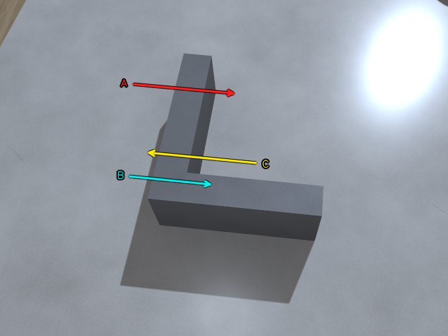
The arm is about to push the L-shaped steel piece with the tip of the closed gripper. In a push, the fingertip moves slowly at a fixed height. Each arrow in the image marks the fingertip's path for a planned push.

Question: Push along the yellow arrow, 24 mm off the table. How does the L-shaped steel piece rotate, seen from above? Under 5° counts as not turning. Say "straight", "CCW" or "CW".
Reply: straight
